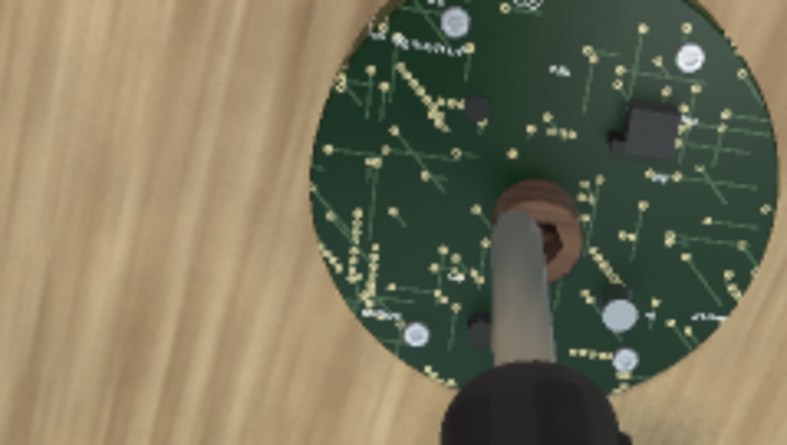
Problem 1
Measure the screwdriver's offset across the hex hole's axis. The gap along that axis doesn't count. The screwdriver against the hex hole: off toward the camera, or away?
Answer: toward the camera
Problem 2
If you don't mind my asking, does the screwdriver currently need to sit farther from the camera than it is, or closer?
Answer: farther
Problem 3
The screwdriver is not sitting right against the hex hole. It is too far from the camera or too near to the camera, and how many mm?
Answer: Too near to the camera, by 6.3 mm.
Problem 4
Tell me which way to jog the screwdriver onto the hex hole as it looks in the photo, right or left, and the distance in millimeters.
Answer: Right, 3.9 millimeters
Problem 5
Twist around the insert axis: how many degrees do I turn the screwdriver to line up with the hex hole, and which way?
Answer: 14°, clockwise
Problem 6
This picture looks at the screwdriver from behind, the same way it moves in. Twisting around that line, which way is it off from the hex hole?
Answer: Counterclockwise.
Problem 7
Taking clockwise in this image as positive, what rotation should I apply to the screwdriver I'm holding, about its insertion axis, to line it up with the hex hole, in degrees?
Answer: +14°
